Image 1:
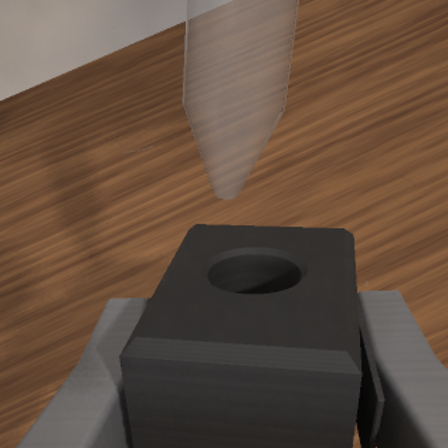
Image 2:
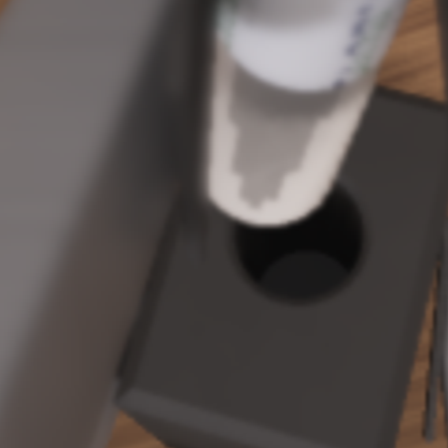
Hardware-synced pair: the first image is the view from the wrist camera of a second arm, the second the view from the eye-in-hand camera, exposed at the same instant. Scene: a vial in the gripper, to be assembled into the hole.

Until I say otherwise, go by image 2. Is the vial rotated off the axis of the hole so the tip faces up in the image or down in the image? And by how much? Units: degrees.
Down, 1°
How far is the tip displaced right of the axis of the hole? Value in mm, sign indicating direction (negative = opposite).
-4.0
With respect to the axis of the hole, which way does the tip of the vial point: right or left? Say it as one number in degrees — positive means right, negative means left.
-7
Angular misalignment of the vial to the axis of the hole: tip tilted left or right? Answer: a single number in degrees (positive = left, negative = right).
7
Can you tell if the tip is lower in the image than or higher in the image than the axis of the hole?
Higher
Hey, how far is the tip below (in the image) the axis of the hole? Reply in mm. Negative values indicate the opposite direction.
-2.3
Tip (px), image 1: (225, 195)
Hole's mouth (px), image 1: (254, 268)
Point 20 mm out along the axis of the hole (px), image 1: (254, 139)
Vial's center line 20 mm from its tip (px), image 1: (238, 47)
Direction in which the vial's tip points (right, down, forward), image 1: [-0.07, 0.85, 0.52]
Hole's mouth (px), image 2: (298, 230)
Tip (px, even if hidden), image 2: (258, 186)
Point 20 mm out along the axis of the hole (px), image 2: (293, 188)
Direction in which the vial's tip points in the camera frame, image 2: [-0.05, 0.44, 0.90]
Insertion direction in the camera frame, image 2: [0.07, 0.42, 0.90]
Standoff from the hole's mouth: 11.5 mm
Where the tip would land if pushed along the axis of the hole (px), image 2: (263, 210)
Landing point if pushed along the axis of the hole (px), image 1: (227, 264)
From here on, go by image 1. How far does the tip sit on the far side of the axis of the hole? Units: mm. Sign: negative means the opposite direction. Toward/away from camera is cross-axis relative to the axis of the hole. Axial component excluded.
1.8
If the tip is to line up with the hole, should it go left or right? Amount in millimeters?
Right, 4.3 mm
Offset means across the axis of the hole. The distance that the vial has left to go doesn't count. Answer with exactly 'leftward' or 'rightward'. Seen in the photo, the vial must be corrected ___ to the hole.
rightward
